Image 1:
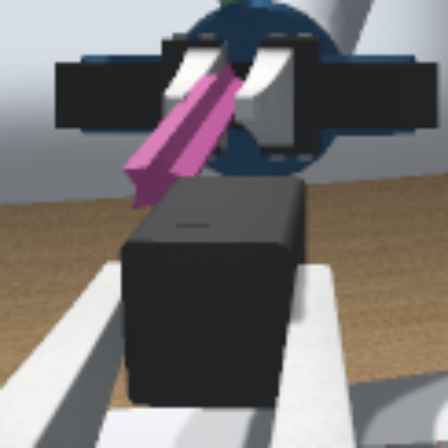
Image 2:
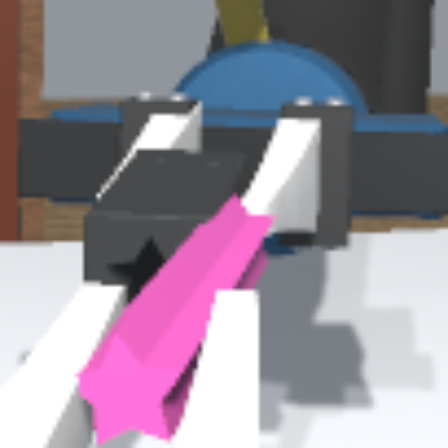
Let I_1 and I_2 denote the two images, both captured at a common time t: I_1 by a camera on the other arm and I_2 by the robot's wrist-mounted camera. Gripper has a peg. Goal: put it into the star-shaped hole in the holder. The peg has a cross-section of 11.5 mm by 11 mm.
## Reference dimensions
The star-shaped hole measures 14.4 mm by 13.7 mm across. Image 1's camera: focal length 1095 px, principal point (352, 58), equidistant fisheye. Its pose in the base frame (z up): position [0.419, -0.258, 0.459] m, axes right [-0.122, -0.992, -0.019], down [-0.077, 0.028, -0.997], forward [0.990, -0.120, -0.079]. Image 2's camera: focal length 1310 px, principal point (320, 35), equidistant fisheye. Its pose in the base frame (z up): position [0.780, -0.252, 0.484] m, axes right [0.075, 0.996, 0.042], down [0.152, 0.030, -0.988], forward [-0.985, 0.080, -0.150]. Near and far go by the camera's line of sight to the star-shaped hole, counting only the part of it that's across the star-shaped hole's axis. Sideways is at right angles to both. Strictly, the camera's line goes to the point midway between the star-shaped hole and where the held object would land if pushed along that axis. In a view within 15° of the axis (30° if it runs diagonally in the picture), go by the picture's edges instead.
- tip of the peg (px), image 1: (155, 185)
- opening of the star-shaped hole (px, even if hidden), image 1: (241, 242)
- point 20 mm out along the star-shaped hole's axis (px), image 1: (252, 214)
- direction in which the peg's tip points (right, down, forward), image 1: [-0.03, 0.18, -0.98]
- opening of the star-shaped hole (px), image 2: (150, 283)
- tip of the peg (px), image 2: (239, 233)
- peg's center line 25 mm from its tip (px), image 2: (213, 270)
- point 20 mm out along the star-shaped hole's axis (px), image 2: (126, 330)
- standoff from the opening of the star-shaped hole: 0.8 mm
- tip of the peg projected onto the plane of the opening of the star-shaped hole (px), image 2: (240, 231)
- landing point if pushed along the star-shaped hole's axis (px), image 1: (155, 186)
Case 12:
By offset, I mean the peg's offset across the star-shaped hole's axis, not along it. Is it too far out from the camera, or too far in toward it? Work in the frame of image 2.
Too far in toward the camera, 13.7 mm.
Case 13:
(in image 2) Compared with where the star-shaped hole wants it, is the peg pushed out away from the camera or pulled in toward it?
Pulled in
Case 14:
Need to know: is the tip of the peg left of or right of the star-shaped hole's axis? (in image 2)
right
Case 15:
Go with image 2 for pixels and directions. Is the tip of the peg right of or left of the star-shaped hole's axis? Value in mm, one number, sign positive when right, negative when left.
9.1
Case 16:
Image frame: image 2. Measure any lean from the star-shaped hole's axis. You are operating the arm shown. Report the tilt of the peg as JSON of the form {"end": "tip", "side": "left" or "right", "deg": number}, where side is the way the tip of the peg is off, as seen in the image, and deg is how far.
{"end": "tip", "side": "right", "deg": 4}
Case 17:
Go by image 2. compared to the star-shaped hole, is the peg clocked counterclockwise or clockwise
counterclockwise
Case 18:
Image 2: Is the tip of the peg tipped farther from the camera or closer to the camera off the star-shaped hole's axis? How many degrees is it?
4° farther
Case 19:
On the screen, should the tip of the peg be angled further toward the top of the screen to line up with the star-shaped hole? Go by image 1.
Yes
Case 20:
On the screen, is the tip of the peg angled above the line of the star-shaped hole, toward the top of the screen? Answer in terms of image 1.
No
